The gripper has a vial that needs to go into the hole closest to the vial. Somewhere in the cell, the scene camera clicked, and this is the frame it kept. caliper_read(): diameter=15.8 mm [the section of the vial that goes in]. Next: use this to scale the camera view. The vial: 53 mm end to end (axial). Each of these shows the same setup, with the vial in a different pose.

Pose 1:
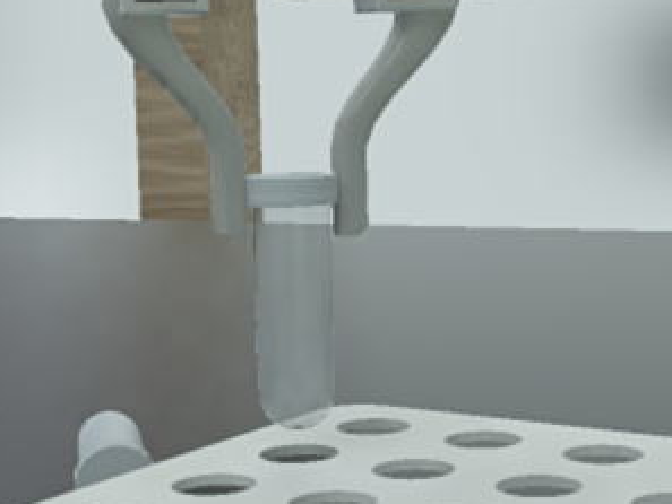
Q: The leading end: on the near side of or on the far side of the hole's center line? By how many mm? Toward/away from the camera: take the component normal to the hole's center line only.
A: 0 mm
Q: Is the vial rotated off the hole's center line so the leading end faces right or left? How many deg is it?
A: 0°
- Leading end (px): (298, 427)
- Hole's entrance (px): (298, 453)

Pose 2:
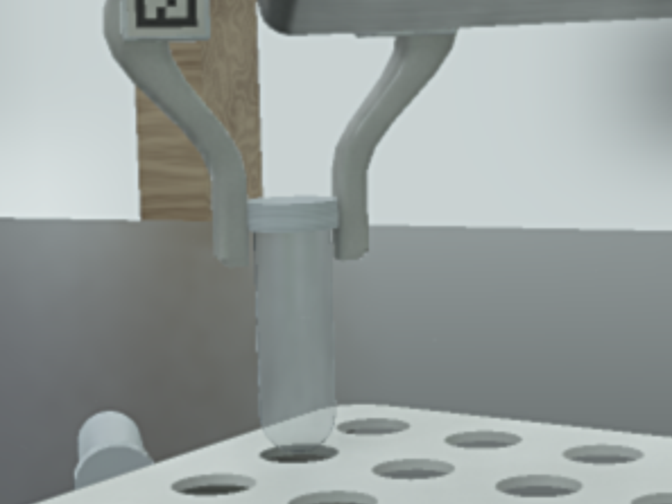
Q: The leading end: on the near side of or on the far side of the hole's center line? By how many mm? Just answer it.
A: 0 mm
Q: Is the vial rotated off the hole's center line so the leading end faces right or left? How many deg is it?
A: 0°
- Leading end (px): (298, 451)
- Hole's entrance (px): (298, 453)

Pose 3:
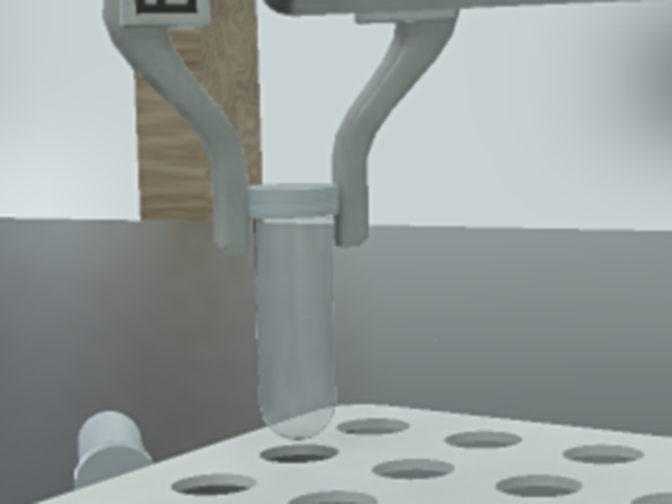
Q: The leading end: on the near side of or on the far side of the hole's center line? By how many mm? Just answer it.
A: 0 mm
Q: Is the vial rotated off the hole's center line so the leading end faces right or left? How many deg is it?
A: 0°
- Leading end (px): (298, 438)
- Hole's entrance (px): (298, 453)

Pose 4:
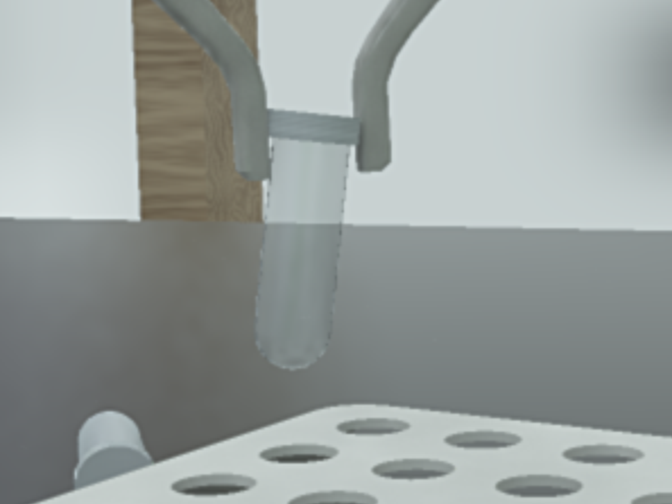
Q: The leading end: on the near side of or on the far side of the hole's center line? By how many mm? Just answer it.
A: Near side, 1 mm
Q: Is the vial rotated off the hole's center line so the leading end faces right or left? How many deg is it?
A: Left, 7°
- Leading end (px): (289, 367)
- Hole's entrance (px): (298, 453)

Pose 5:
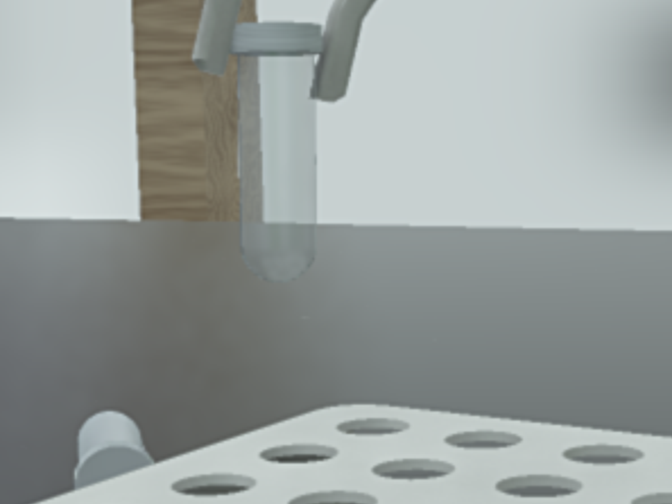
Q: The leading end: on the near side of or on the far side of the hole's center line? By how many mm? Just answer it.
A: Far side, 1 mm
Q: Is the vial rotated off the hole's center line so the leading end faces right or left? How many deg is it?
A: Left, 1°
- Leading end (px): (279, 281)
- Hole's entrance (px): (298, 453)

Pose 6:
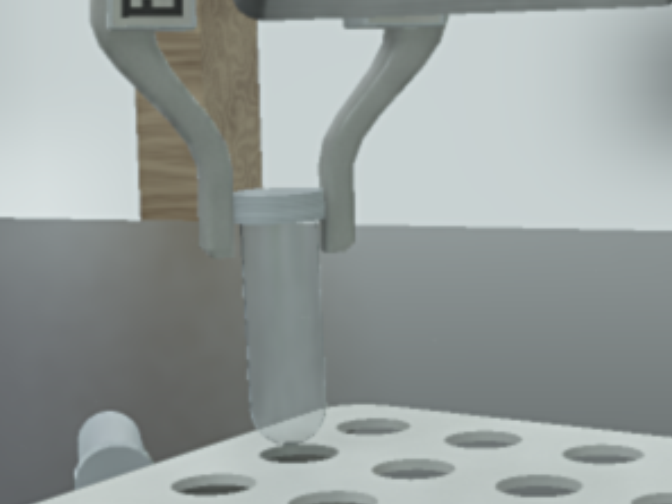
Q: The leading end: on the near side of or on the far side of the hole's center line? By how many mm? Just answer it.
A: 0 mm
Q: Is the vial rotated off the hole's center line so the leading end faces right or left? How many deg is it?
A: Right, 1°
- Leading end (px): (290, 443)
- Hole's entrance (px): (298, 453)

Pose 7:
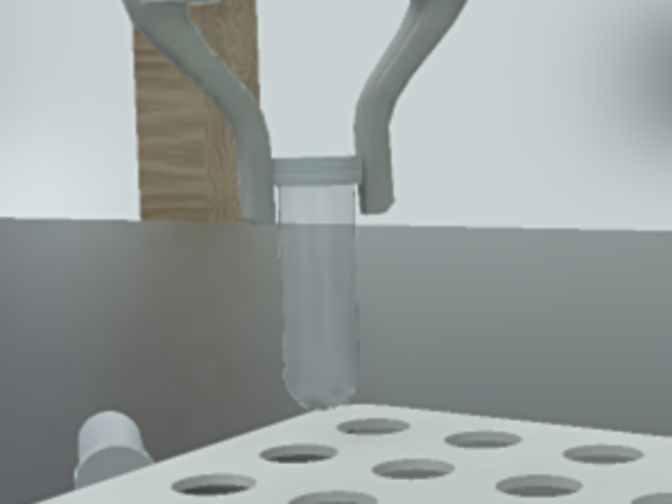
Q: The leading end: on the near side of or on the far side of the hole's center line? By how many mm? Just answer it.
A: Far side, 1 mm
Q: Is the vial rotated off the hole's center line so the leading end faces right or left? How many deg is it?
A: 0°
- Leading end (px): (323, 409)
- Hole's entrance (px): (298, 453)

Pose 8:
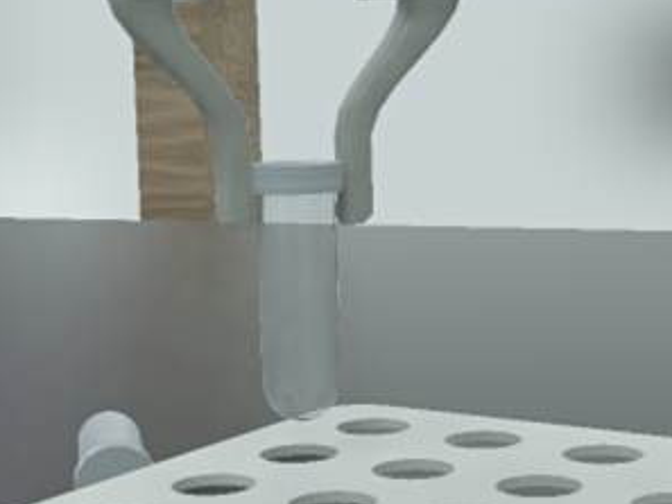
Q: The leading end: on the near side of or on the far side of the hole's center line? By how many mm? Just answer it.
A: Near side, 5 mm
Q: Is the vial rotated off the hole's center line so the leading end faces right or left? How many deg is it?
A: 0°
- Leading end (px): (302, 419)
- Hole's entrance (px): (298, 453)
